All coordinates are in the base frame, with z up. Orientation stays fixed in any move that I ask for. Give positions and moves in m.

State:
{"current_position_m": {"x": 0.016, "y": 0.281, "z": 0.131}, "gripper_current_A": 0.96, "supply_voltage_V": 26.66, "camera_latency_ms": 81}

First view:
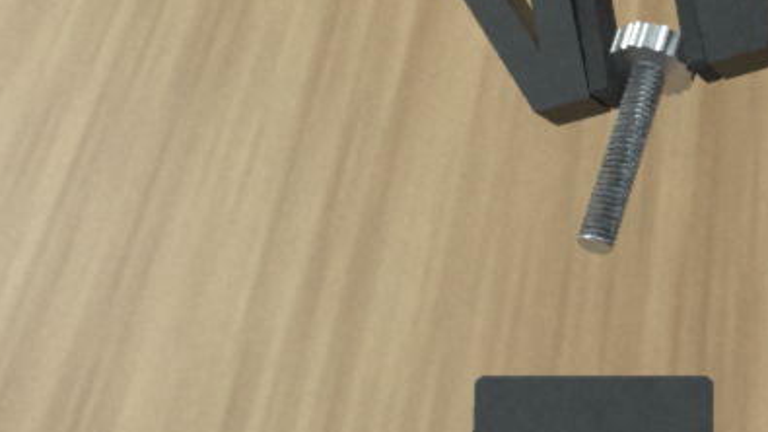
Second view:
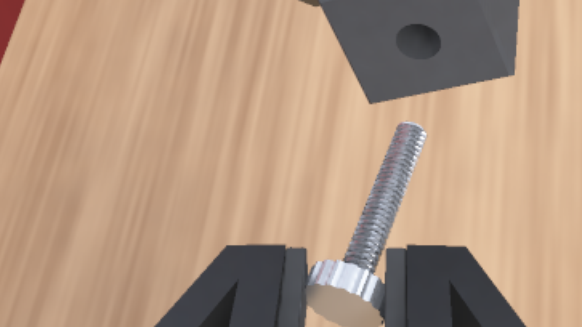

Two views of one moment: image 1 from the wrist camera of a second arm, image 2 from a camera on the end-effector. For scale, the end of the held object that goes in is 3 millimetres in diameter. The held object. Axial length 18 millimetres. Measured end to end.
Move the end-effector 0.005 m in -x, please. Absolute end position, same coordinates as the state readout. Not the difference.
{"x": 0.011, "y": 0.281, "z": 0.131}
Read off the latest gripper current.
0.96 A
